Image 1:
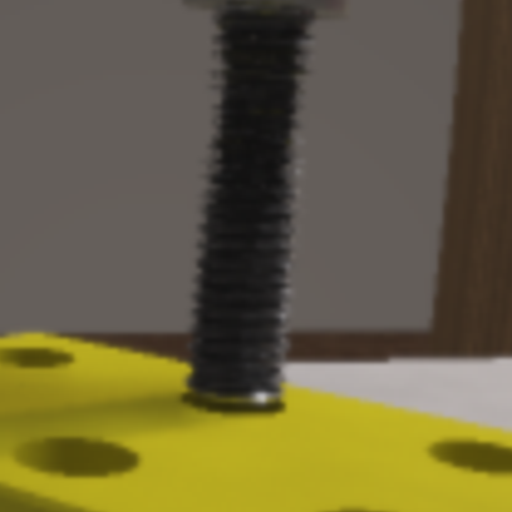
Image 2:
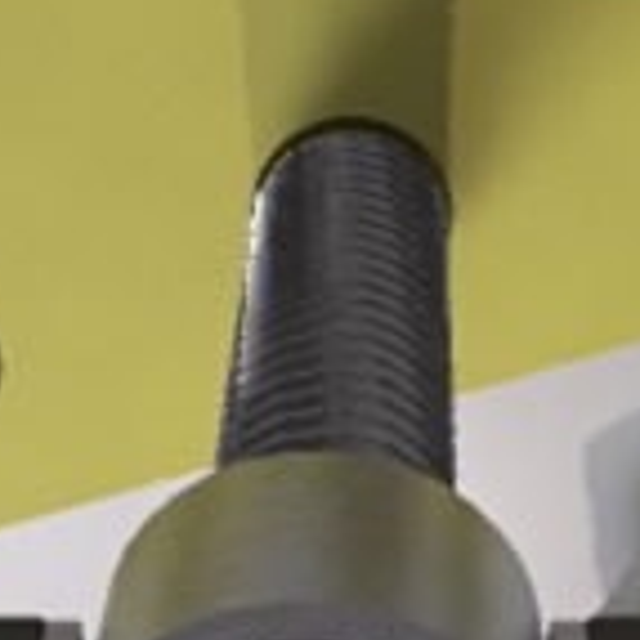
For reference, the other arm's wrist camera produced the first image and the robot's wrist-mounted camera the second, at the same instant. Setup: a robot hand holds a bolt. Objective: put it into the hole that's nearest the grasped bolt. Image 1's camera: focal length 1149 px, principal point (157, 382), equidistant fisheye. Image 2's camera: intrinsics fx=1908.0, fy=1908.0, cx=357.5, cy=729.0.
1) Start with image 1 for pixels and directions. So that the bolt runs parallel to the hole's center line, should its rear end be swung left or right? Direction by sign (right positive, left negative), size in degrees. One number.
0
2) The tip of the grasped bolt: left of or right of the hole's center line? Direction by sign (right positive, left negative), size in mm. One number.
0.0
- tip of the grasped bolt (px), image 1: (234, 392)
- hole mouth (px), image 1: (233, 401)
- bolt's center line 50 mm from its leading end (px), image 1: (256, 128)
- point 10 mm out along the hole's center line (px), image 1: (237, 350)
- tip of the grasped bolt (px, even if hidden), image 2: (351, 223)
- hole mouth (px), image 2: (352, 215)
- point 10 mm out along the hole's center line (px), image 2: (349, 257)
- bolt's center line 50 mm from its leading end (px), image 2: (333, 480)
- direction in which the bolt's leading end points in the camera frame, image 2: [0.03, -0.62, 0.78]
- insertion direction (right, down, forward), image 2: [0.03, -0.62, 0.78]
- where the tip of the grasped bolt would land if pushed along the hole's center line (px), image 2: (352, 215)
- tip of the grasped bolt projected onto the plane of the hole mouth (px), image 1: (233, 401)
